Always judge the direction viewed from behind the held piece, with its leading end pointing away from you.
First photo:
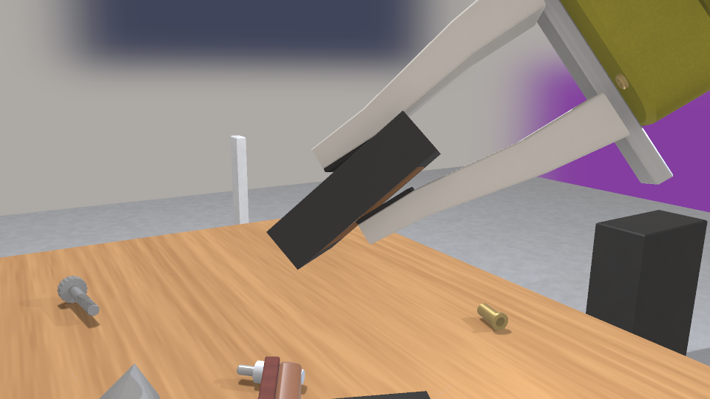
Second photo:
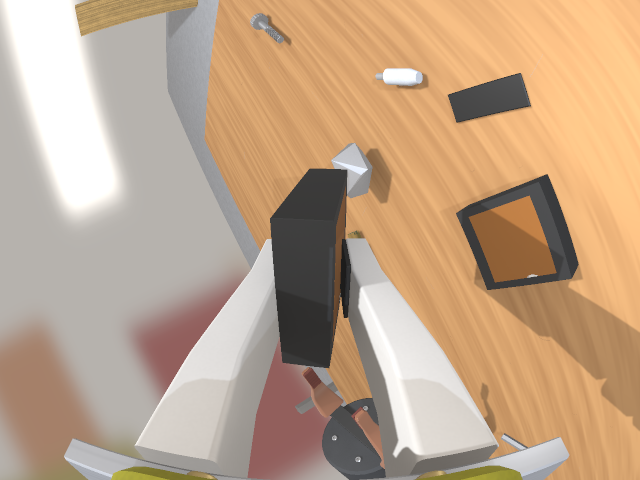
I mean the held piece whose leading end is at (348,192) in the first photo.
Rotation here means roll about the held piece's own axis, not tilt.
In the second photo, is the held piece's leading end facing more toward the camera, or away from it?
away
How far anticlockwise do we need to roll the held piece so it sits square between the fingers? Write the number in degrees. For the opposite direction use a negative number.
9
